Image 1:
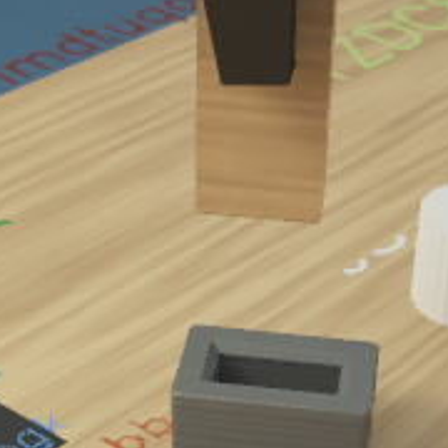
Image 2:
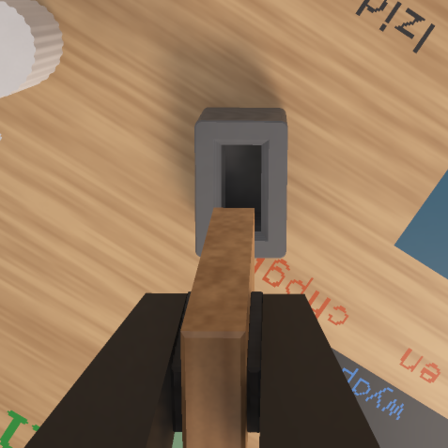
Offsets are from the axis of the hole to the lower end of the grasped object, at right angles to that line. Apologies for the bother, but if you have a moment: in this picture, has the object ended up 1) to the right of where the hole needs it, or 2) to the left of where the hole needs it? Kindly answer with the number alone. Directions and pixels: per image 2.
1
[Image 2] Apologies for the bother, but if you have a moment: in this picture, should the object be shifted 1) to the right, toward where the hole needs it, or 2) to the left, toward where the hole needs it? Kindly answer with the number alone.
2
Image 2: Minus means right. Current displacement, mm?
-1 mm
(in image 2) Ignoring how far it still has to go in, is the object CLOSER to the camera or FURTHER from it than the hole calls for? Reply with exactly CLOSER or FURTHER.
FURTHER
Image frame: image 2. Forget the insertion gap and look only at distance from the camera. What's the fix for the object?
Move it toward the camera.
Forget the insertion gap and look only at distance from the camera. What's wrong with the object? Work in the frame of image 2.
Too far from the camera.
